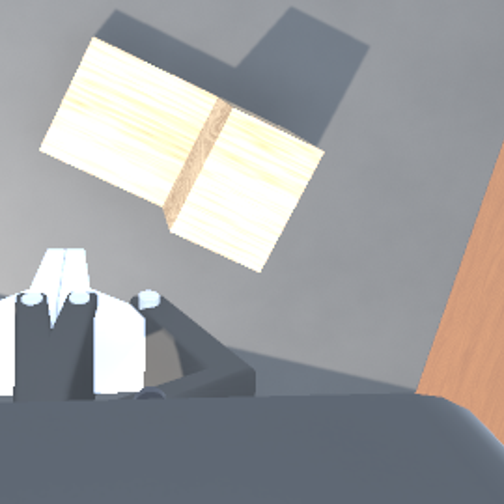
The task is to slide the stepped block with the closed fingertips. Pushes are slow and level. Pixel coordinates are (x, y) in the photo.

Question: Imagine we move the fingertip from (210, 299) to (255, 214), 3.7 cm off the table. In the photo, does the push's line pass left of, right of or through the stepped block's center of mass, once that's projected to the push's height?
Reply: Right of it

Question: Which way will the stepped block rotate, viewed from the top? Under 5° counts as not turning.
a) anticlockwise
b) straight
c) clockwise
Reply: a
